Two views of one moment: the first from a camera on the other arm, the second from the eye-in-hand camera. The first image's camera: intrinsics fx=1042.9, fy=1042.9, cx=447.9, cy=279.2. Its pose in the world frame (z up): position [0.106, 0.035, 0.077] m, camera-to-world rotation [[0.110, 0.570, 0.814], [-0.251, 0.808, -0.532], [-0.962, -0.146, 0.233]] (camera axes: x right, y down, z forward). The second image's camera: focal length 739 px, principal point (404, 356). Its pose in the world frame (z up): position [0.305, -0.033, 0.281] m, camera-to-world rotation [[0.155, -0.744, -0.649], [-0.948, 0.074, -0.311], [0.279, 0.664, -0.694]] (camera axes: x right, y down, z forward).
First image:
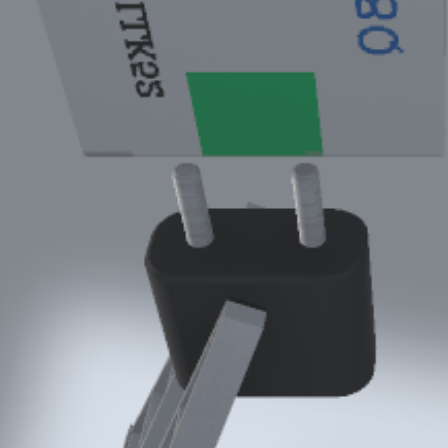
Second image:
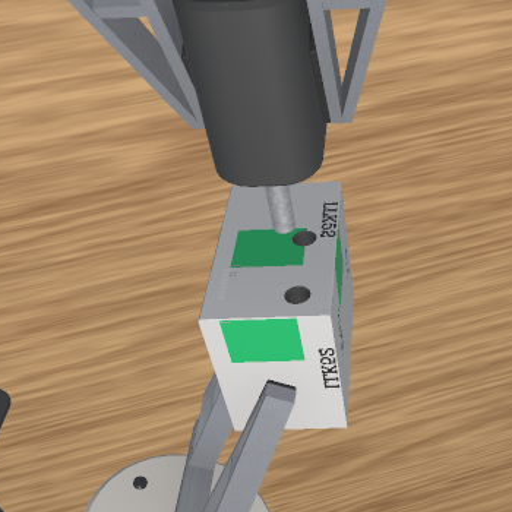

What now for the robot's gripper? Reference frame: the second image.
It's lined up and straight, so push it straight in.
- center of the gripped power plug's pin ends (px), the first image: (244, 169)
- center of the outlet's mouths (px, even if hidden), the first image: (228, 74)
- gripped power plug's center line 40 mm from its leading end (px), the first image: (274, 339)
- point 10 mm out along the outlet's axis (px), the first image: (238, 130)
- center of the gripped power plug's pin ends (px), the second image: (289, 199)
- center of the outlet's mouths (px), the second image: (301, 265)
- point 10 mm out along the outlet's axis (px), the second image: (294, 229)
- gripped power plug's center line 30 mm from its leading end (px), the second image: (263, 55)
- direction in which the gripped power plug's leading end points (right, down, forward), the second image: [0.03, 0.67, 0.74]
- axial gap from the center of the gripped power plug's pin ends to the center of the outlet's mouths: 18 mm
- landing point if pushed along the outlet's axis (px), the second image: (301, 265)
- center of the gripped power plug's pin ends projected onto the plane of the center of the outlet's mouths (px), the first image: (228, 74)
